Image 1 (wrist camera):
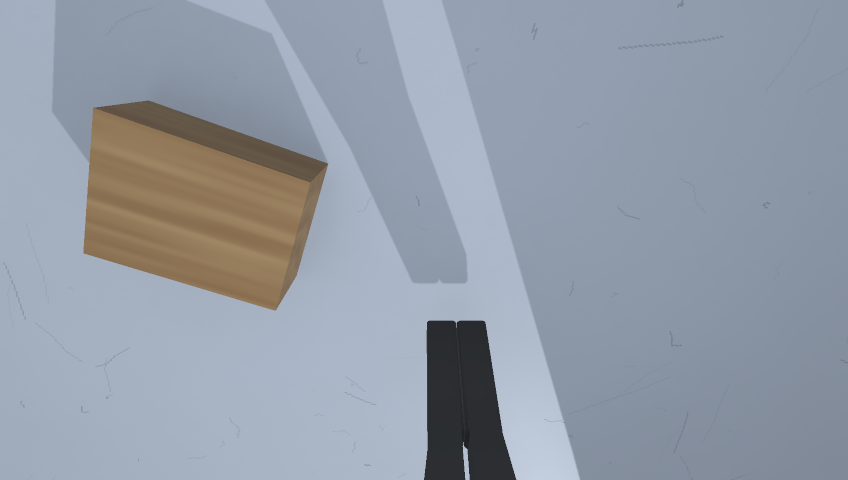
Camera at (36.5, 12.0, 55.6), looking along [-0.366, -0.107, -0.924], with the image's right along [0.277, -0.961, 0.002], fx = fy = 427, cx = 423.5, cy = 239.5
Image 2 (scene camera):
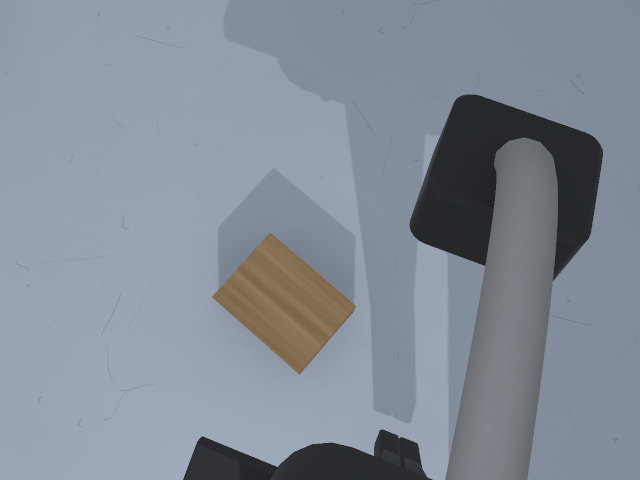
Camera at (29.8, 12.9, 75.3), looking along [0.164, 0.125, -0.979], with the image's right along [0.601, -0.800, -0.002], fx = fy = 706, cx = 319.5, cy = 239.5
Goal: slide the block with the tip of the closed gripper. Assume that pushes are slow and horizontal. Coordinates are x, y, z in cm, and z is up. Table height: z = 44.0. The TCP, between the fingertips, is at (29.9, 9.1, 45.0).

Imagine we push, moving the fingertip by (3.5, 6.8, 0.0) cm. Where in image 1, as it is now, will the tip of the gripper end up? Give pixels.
(237, 150)

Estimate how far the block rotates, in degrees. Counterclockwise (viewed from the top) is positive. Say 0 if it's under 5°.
37
